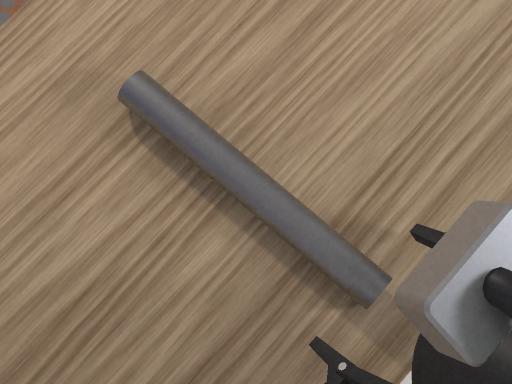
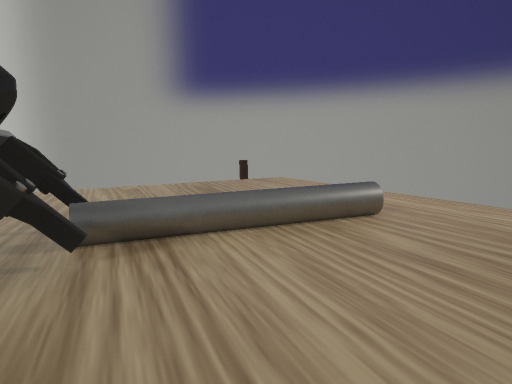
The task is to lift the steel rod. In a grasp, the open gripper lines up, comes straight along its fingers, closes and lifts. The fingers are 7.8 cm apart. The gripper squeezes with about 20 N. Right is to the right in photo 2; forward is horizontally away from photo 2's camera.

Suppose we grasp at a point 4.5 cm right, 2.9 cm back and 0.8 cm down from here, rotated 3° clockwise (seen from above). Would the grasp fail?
Yes.
